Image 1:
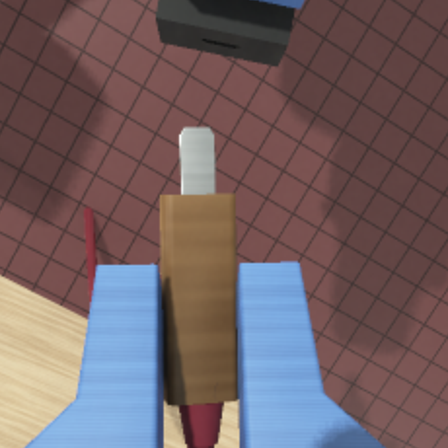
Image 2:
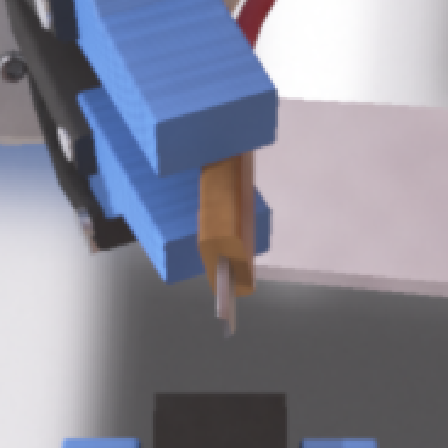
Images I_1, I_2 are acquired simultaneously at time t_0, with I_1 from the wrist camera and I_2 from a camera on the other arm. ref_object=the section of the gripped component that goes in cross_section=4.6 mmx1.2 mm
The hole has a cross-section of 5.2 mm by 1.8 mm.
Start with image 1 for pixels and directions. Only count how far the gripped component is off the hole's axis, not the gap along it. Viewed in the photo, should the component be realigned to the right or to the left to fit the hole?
Right

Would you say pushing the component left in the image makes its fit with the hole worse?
Yes

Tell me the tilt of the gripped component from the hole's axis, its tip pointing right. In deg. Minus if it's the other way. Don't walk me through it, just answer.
-12

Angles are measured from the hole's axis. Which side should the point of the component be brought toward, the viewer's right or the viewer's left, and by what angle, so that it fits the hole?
The viewer's right, 12°

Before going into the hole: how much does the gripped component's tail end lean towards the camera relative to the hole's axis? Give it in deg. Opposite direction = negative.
-1

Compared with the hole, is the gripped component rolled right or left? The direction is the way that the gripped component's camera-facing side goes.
right

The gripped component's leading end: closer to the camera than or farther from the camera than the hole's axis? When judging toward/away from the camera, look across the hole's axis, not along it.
farther

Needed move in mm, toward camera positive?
1 mm
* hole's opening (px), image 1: [220, 44]
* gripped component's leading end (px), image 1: [196, 127]
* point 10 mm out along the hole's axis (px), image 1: [206, 121]
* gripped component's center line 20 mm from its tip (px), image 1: [198, 279]
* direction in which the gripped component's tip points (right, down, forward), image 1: [-0.01, -0.99, -0.11]
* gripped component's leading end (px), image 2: [226, 327]
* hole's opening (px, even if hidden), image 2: [220, 425]
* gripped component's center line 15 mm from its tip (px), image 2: [227, 227]
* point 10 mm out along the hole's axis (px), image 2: [220, 340]
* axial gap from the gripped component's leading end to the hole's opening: 11 mm
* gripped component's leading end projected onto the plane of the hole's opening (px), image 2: [226, 421]
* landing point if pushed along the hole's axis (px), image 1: [212, 43]
